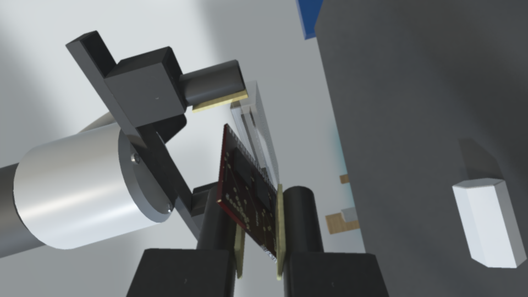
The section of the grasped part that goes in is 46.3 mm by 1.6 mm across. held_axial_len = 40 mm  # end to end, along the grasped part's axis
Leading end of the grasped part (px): x=255, y=163
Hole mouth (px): x=258, y=157
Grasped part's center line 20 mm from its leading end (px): x=257, y=198
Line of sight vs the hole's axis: 40°
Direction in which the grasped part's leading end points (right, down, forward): [-0.07, -0.58, 0.81]
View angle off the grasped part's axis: 39°
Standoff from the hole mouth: 0.0109 m
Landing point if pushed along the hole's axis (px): x=255, y=148
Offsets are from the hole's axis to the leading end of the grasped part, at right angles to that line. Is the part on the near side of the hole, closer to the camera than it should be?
Yes
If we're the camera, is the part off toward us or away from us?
toward us
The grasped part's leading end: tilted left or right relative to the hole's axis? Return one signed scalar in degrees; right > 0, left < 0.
-3
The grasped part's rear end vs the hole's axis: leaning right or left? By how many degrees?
3° right
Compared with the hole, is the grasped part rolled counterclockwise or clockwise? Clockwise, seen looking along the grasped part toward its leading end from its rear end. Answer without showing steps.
Counterclockwise
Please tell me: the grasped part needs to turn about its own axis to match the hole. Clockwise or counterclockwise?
Clockwise
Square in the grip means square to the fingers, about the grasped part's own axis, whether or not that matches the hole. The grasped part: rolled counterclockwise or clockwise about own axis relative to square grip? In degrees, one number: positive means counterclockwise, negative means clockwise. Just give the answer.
30
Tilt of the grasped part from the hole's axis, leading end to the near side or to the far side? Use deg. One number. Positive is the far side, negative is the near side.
2
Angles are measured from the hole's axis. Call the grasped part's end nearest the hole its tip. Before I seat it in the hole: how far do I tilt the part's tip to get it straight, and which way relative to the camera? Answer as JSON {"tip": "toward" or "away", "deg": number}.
{"tip": "toward", "deg": 2}
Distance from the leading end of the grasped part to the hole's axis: 0.0054 m
